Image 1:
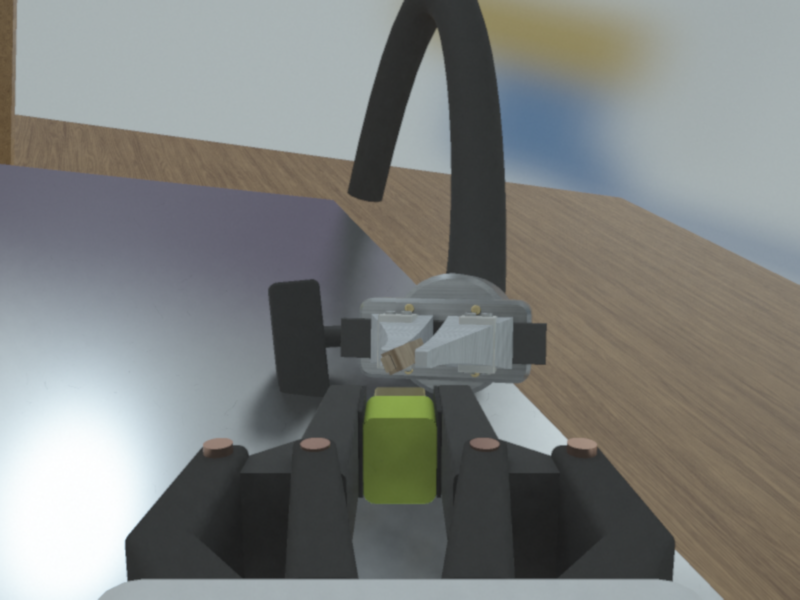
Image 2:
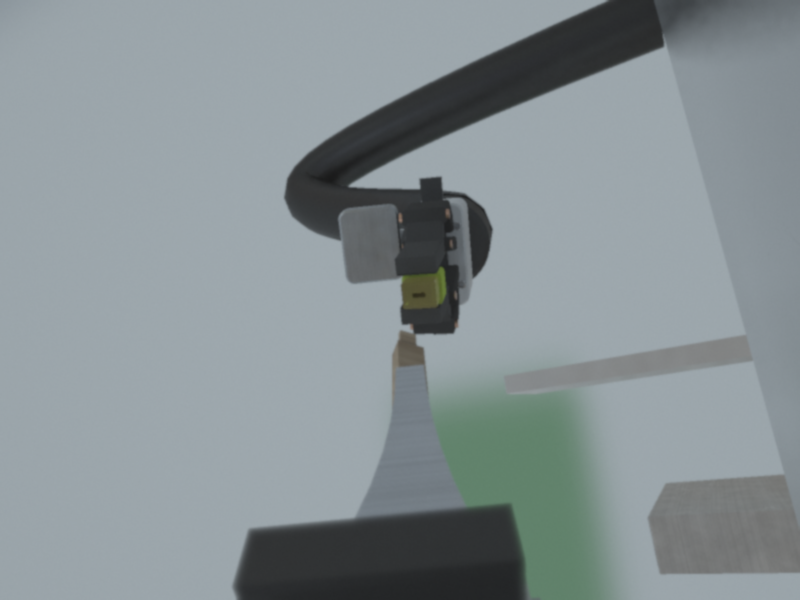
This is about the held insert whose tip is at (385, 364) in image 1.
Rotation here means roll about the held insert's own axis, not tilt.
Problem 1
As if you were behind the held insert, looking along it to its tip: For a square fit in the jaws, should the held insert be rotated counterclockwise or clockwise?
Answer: counterclockwise
